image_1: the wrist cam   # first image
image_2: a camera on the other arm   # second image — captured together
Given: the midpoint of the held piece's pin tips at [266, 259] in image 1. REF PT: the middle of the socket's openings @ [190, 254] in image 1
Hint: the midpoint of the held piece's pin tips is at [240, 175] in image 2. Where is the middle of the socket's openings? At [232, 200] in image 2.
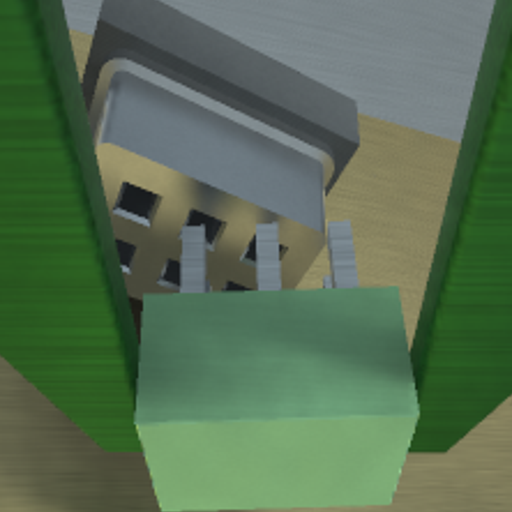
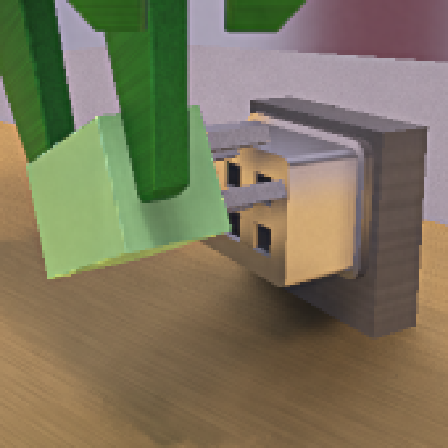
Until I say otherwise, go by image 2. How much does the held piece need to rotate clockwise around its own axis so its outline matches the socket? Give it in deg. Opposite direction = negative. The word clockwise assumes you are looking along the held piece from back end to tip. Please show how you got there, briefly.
Across its tip, its midline runs from [231, 141] to [249, 208]
Matched to the socket, that would run from [240, 141] to [239, 208]
So it's rolled about 26° counterclockwise
Answer: +26

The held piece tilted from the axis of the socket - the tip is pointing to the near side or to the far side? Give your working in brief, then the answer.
Tip at [240, 175]
30 mm back along its center line: [125, 194]
If it were straight, that would be at [121, 192]
The difference has a component of 3.3 px to the near side
At about 2.11 px/mm, that's 3.3 / 2.11 = 1.6 mm
Its back end leans asin(1.6 / 30) = 3° that way, so its tip points to the far side
Answer: far side

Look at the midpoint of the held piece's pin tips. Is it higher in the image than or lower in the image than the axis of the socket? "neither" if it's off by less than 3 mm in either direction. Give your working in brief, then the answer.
Tip at [240, 175], socket at [232, 200]
Gap along the axis ≈ 5.8 mm
Pushed straight in, it lands at [260, 172]
Its miss has a component of 24.0 px toward the top of the picture
Scale that way ≈ 4.27 px/mm
Offset = 24.0 / 4.27 = 5.6 mm
Answer: higher

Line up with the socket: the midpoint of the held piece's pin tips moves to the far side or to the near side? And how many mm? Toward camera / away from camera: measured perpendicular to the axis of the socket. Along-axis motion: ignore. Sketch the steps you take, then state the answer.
Image 2: tip at [240, 175], socket at [232, 200]
Image 1: tip at [266, 259], socket at [190, 254]
Let g be the gap along the axis, d the offset away from image 2's camera, and s the offset downward in image 2
s ≈ -5.6 mm
In image 2 it looks -2.7 mm out along the axis: 0.83 g + 0.55 d + 0.01 s = -2.7
In image 1 it looks 13.2 mm across the axis (right is positive): -1.0 d + 0.05 s = 13.2
Solving: g = 5.7 mm, d = -13.5 mm
Answer: far side, 13.5 mm
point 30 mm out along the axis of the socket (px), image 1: [177, 382]
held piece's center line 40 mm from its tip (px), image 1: [275, 454]
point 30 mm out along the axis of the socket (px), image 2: [122, 219]
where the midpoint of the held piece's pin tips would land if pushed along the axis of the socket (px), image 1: [267, 237]

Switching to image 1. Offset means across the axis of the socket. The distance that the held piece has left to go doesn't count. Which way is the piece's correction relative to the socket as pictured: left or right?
Left

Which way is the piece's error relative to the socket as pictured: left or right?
Right
